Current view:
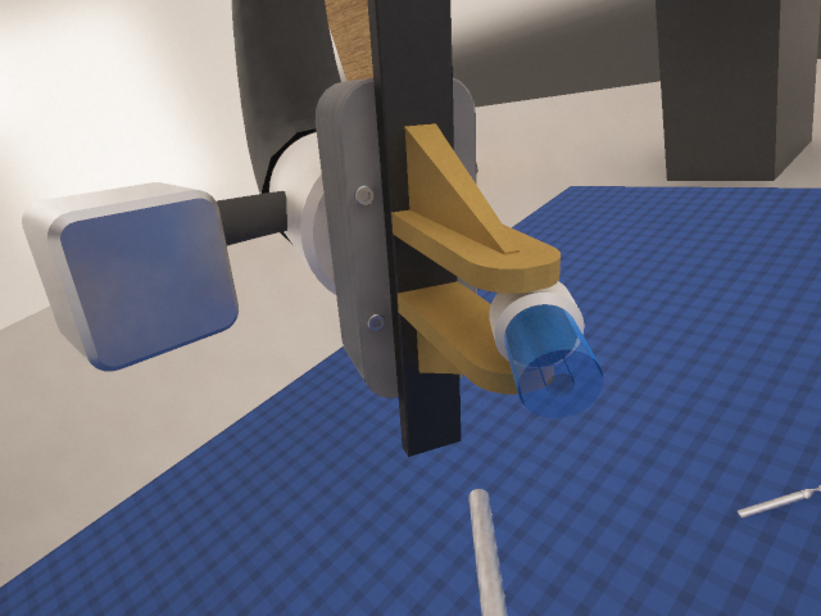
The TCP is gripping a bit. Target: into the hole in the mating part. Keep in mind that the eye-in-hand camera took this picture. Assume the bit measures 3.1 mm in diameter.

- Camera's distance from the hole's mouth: 8.3 cm
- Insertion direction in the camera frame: [0.01, -0.48, 0.88]
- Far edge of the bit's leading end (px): [480, 502]
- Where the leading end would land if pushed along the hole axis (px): [474, 465]
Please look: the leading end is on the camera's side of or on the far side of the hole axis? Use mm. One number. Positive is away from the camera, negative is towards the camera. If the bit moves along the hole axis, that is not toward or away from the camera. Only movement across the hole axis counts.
12
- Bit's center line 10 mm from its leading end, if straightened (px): [486, 552]
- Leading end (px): [478, 495]
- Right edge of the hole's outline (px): [574, 382]
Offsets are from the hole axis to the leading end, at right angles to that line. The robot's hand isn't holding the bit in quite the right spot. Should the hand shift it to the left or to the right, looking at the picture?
It should shift it to the right.
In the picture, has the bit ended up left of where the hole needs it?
Yes
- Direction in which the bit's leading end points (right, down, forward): [0.02, -0.42, 0.91]
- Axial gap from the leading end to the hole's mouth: 6 mm
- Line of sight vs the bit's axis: 45°
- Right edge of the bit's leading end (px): [488, 493]
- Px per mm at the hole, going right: 6.8
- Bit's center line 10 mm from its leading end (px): [485, 548]
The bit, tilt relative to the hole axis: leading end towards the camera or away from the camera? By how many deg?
4° away
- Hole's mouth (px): [560, 385]
